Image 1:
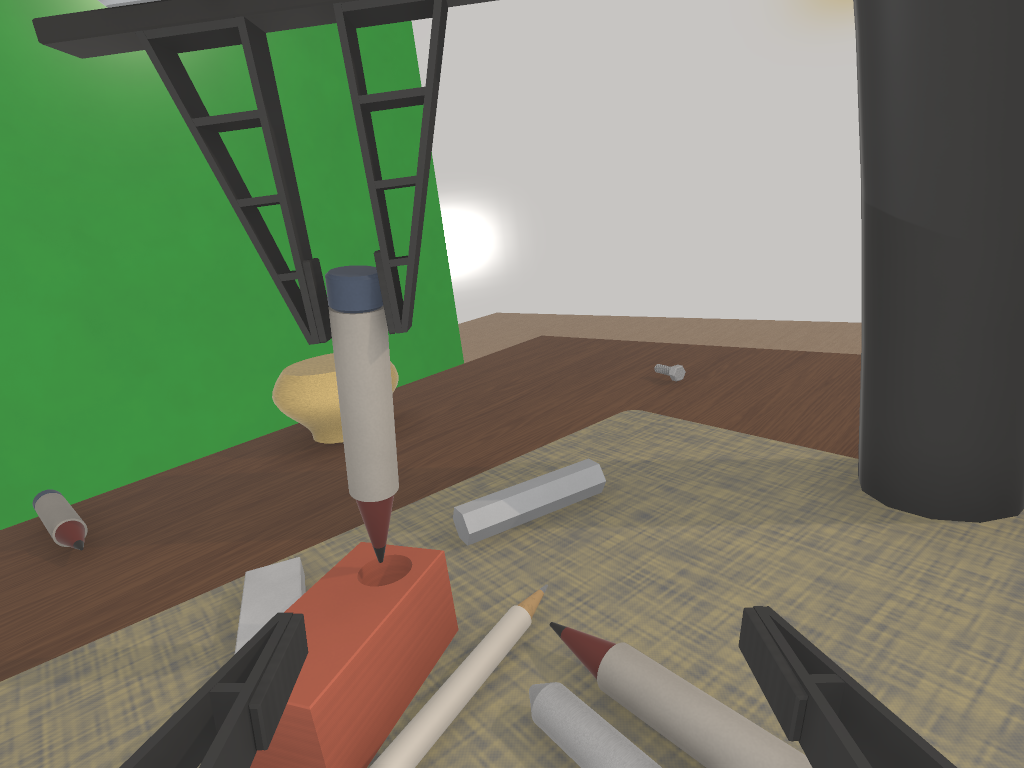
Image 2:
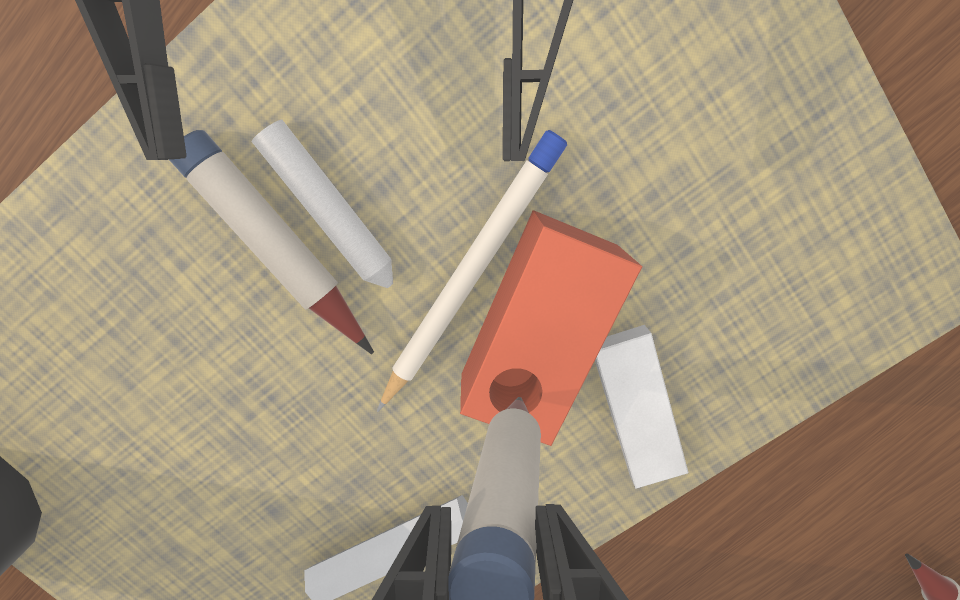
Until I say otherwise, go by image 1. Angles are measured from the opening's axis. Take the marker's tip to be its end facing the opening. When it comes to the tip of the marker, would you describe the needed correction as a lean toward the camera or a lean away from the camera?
Toward
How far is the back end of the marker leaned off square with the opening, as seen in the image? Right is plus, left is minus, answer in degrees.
5°
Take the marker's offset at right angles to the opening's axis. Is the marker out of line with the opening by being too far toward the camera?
No
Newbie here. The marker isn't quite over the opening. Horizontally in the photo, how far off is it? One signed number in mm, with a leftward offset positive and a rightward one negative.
+1 mm
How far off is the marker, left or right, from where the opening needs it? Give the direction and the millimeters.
1 mm left
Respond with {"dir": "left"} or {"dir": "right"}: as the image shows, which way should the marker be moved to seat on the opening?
{"dir": "right"}
